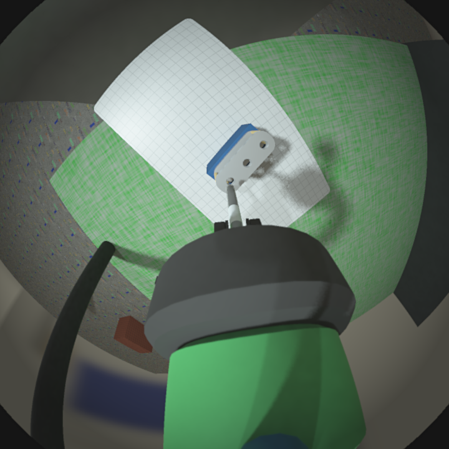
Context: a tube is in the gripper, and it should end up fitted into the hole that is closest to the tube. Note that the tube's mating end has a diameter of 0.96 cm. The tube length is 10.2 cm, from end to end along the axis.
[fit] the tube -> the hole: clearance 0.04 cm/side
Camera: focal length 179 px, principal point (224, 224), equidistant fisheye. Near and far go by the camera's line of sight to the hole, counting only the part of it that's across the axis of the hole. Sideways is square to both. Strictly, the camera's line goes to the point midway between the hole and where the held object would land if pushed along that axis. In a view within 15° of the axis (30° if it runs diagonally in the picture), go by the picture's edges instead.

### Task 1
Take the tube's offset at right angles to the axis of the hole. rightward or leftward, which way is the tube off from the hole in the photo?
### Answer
leftward
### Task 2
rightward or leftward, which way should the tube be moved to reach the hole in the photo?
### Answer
rightward
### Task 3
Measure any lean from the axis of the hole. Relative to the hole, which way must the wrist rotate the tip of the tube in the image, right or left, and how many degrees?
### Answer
Left, 4 degrees
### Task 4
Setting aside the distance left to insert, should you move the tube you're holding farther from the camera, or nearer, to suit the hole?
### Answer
Farther
